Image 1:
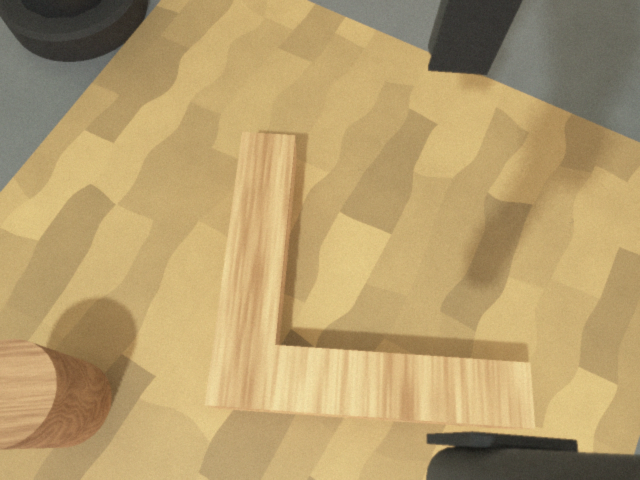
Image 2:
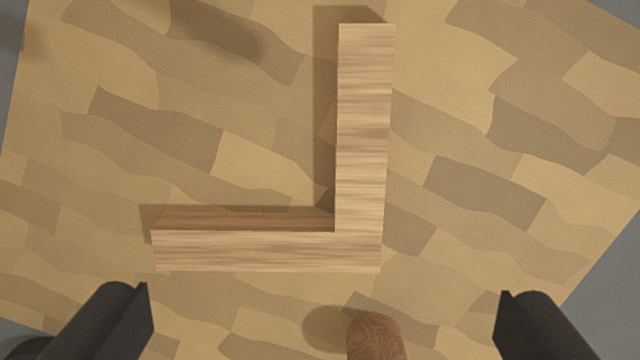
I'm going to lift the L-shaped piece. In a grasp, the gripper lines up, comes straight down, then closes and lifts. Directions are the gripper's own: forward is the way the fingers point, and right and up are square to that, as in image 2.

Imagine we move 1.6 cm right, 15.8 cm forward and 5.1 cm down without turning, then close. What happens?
A finger hits the L-shaped piece on the way in.

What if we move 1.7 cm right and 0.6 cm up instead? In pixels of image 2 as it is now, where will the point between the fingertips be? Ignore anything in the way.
(392, 291)
